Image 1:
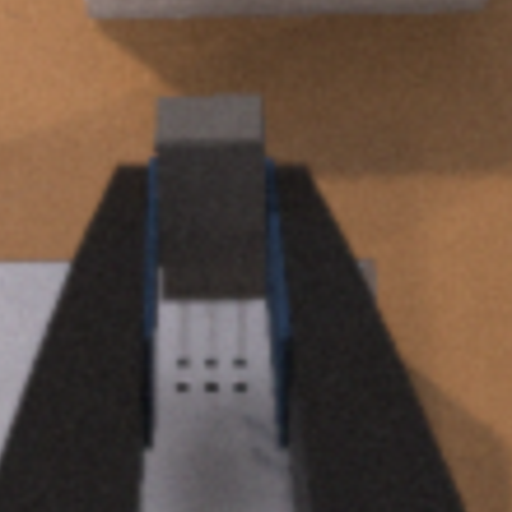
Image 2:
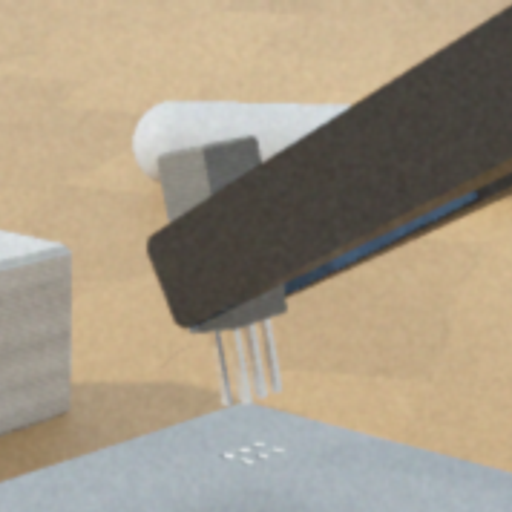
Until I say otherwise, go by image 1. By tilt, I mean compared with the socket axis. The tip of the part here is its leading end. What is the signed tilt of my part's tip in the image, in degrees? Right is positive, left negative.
2°
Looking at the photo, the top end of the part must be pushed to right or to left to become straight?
right
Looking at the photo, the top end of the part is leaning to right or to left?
left
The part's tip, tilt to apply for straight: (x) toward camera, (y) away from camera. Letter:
y
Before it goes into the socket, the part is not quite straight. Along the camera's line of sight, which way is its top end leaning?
Away from the camera
